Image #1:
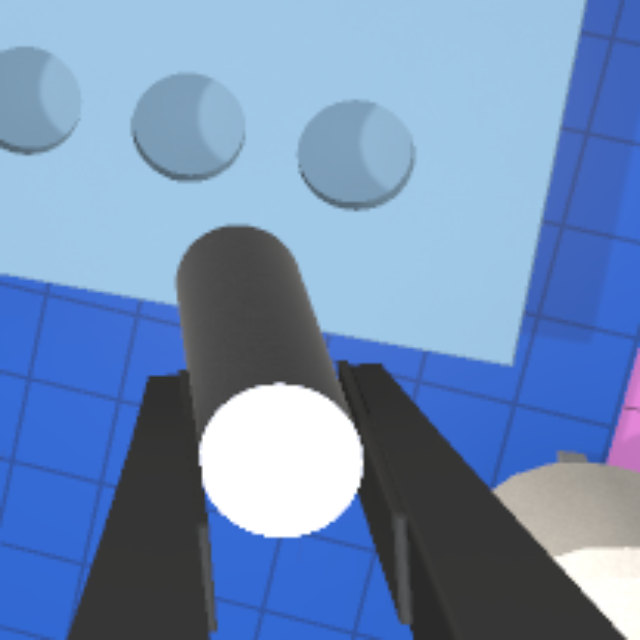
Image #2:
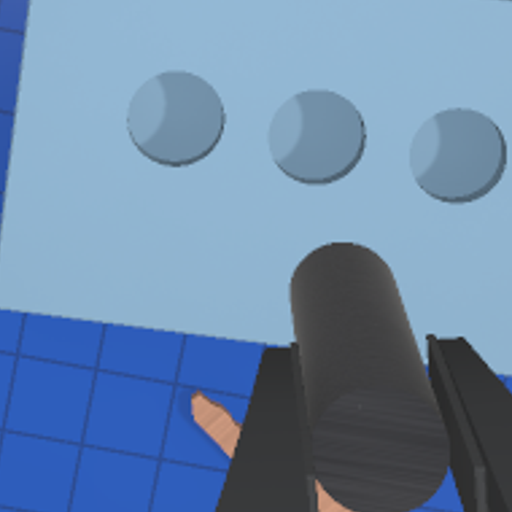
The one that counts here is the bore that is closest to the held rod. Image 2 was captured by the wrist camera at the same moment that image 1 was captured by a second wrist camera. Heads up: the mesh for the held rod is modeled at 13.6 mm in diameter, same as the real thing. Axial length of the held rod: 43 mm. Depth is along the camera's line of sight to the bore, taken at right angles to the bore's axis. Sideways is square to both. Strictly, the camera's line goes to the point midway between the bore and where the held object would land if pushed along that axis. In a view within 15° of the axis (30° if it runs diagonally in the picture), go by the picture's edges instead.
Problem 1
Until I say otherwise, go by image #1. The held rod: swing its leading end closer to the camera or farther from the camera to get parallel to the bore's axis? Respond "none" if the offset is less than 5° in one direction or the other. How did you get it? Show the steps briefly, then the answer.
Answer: Leading end at (238, 284)
30 mm back along its center line: (265, 398)
If it were straight, that would be at (241, 404)
The difference has a component of 7.1 px closer to the camera
At about 10.26 px/mm, that's 7.1 / 10.26 = 0.7 mm
Its back end leans asin(0.7 / 30) = 1° that way, so its leading end points farther from the camera
=> none
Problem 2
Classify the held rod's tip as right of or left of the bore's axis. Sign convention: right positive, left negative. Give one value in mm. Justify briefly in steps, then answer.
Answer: Leading end at (238, 284), bore at (188, 127)
Gap along the axis ≈ 72.2 mm
Pushed straight in, it lands at (233, 110)
Its miss has a component of 44.8 px right
Scale that way ≈ 6.63 px/mm
Offset = 44.8 / 6.63 = 6.8 mm
=> 6.8
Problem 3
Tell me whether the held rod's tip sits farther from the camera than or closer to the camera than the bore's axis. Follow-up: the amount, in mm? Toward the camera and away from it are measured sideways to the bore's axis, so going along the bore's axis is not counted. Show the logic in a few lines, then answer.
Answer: Image #1: leading end at (238, 284), bore at (188, 127)
Image #2: leading end at (342, 293), bore at (317, 137)
Let g be the gap along the axis, d the offset away from image #1's camera, and s the offset to the right in image #1
s ≈ 6.8 mm
In image #1 it looks 16.5 mm out along the axis: 0.27 g + 0.96 d - 0.05 s = 16.5
In image #2 it looks 18.5 mm out along the axis: 0.27 g - 0.82 d - 0.5 s = 18.5
Solving: g = 72.5 mm, d = -2.8 mm
=> Closer, 2.8 mm
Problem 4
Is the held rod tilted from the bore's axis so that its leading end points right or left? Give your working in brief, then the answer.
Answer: Leading end at (238, 284)
30 mm back along its center line: (265, 398)
If it were straight, that would be at (241, 404)
The difference has a component of 24.2 px right
At about 11.12 px/mm, that's 24.2 / 11.12 = 2.2 mm
Its back end leans asin(2.2 / 30) = 4° that way, so its leading end points left
=> Left
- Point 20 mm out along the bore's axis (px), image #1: (185, 166)
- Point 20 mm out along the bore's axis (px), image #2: (334, 166)
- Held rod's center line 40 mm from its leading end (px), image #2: (377, 440)
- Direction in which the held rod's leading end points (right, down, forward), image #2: [0.09, -0.14, 0.99]
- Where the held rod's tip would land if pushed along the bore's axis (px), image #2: (278, 153)
